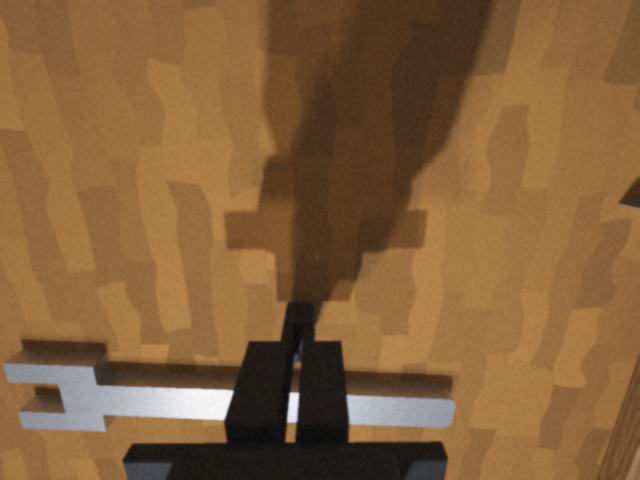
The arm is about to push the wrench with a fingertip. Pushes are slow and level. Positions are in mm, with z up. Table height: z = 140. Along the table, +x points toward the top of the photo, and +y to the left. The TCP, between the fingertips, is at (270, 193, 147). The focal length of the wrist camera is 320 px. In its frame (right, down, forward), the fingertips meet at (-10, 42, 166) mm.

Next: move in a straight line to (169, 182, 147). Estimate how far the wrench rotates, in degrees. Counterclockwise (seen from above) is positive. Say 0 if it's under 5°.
-30
